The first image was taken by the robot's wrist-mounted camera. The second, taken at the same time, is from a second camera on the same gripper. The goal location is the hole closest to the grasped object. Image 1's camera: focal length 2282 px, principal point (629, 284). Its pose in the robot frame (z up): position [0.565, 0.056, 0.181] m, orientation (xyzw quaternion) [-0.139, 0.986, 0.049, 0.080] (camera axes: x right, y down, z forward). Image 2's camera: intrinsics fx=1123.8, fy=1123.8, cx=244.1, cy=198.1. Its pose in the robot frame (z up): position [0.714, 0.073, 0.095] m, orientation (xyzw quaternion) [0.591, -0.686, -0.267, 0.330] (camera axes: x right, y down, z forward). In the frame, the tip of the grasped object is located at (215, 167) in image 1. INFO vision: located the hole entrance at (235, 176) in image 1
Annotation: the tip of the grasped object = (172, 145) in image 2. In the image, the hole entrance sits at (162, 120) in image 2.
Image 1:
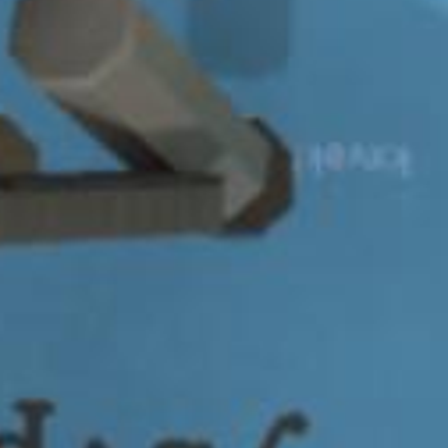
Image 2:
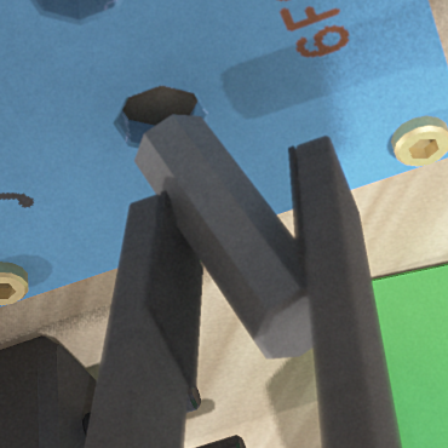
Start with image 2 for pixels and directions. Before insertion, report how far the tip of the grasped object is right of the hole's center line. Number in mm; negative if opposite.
0.7
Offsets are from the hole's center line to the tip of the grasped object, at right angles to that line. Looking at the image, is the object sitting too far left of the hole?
No
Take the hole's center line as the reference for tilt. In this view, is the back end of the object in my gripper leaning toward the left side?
No
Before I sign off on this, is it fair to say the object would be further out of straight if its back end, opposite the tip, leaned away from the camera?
No
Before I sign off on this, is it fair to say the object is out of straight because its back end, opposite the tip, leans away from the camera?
No
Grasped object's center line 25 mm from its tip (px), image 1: (94, 48)
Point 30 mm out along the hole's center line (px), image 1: (81, 188)
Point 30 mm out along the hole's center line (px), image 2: (190, 345)
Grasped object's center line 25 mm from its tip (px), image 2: (279, 296)
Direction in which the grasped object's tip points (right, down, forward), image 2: [-0.45, -0.60, 0.66]
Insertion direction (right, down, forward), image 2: [-0.14, -0.76, 0.64]
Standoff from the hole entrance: 4.3 mm
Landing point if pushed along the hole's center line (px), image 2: (168, 117)
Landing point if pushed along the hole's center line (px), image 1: (234, 166)
